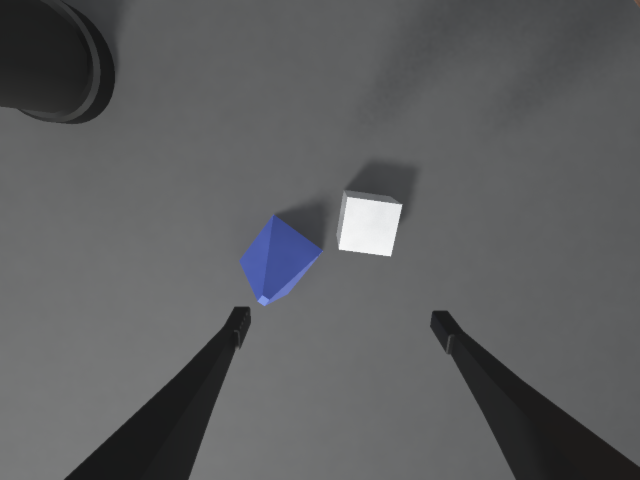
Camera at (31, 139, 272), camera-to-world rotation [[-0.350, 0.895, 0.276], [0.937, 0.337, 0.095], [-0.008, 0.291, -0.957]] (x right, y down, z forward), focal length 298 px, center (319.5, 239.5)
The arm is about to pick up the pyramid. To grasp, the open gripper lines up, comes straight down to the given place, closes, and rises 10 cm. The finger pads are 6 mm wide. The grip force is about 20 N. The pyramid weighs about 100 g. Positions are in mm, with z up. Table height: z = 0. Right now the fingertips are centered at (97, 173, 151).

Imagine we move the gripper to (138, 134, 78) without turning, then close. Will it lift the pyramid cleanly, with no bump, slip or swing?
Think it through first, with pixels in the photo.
Open fingertips: (205, 291) and (320, 293)
Their height above the table: 78 mm
Way in: clear.
The fingers overlap it by 12 mm from their tips.
Width at the pads: 17 mm
Once gripped, the pads press on it about 20° from head-on.
Weight: about 100 g
Center of mass: (277, 265), 0 mm horizontally from the middle of where it's gripped
The pads can hold that.
Answer: Yes.

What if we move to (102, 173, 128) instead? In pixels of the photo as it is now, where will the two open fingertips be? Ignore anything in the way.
(257, 300) and (411, 303)

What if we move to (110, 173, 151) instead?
(242, 338) and (418, 341)

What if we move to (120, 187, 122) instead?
(273, 329) and (416, 332)

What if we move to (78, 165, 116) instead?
(259, 249) and (410, 252)

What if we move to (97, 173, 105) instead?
(268, 275) and (404, 277)

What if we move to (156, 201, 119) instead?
(278, 380) and (410, 382)

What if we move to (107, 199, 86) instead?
(305, 288) and (426, 290)

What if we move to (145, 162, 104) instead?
(230, 332) and (357, 334)
